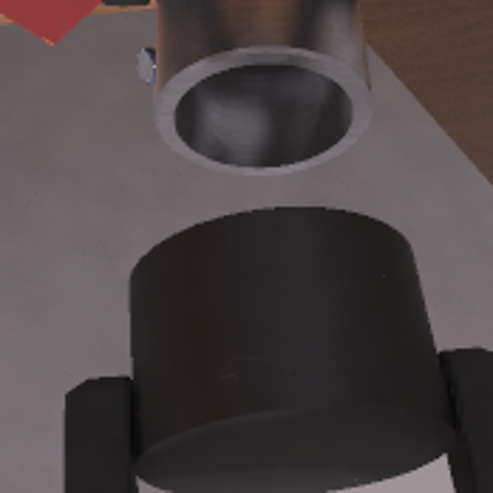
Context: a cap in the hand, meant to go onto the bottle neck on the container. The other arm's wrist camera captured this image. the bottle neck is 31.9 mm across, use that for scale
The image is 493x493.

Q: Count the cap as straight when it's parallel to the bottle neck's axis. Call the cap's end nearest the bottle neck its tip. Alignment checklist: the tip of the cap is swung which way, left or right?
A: left
